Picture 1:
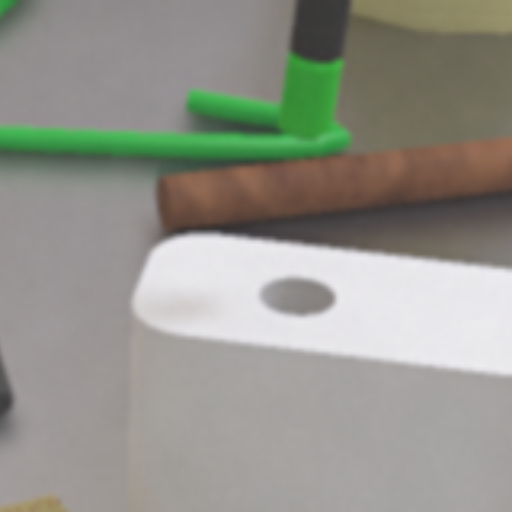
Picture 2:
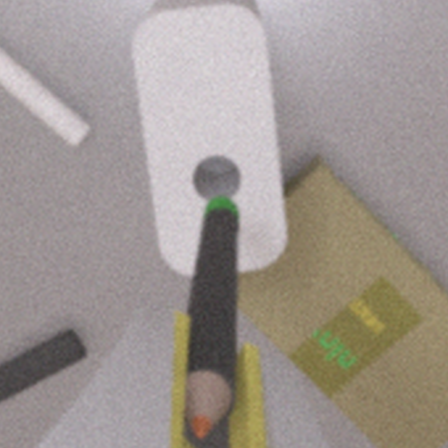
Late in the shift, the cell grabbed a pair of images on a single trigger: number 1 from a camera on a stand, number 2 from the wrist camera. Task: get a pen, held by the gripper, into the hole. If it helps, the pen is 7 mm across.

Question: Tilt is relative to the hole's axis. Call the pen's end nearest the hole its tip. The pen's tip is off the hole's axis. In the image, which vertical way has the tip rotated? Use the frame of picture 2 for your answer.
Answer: Down
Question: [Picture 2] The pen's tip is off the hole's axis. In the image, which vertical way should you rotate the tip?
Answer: Up
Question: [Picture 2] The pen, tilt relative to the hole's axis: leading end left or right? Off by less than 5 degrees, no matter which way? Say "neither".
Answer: neither
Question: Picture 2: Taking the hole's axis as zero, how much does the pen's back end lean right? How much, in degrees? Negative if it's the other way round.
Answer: -1
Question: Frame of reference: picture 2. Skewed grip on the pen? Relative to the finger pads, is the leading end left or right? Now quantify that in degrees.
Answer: right, 4 degrees
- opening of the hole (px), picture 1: (297, 296)
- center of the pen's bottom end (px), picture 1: (303, 131)
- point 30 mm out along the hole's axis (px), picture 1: (312, 88)
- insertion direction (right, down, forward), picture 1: [-0.04, 0.77, 0.64]
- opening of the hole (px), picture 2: (216, 179)
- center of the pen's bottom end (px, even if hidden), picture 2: (221, 212)
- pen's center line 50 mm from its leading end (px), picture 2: (215, 279)
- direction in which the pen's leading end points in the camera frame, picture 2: [0.02, -0.19, 0.98]
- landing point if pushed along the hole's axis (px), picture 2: (221, 181)
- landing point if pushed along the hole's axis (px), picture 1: (292, 299)
